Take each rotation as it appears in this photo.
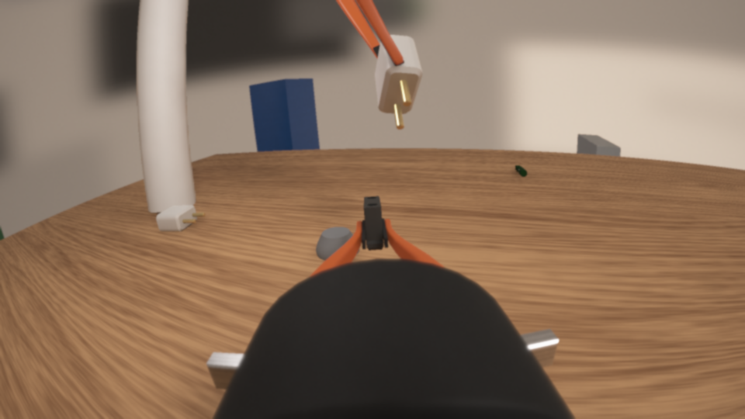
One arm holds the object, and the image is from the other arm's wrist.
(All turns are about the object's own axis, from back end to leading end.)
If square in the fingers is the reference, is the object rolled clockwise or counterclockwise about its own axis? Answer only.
Clockwise
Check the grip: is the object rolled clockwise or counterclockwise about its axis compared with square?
Clockwise
